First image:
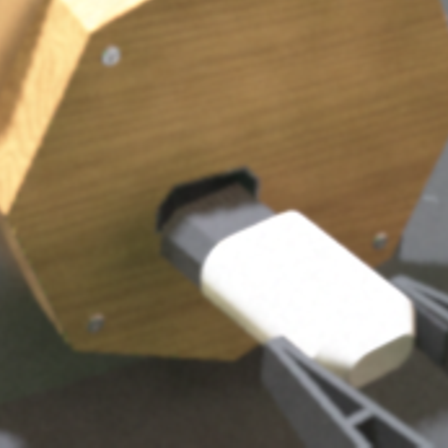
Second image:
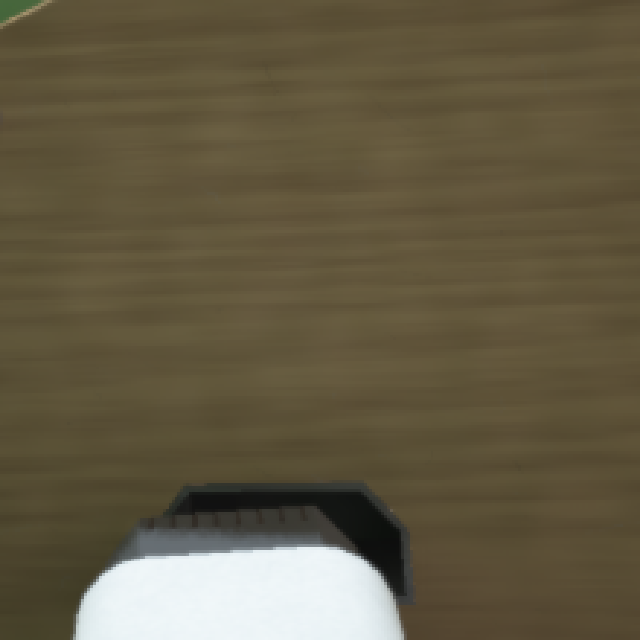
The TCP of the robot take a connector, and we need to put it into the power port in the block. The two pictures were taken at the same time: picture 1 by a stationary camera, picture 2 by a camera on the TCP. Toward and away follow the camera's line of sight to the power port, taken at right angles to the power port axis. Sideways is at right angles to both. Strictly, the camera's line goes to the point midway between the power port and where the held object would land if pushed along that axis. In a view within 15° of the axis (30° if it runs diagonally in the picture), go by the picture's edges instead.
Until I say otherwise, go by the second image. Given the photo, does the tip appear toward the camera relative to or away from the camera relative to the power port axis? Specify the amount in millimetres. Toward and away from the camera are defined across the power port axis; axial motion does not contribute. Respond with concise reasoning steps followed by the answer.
The second image: tip at (230, 563), power port at (278, 543)
The first image: tip at (204, 215), power port at (208, 197)
Let g be the gap along the axis, d the offset away from the second image's camera, and s the offset to the right in the second image
s ≈ -3.4 mm
In the second image it looks 3.6 mm out along the axis: 0.37 g + 0.93 d + 0.02 s = 3.6
In the first image it looks 2.3 mm out along the axis: 0.71 g + 0.32 d + 0.63 s = 2.3
Solving: g = 5.5 mm, d = 1.8 mm
So: 1.8 mm away
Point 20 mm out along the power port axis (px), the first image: (252, 248)
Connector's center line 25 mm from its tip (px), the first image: (278, 275)
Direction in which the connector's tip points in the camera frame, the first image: [-0.68, -0.40, 0.62]
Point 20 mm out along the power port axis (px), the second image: (245, 622)
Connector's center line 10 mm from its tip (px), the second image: (234, 604)
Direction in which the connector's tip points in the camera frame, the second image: [0.04, -0.06, 1.00]
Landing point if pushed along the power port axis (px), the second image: (240, 544)
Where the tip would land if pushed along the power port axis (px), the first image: (193, 201)
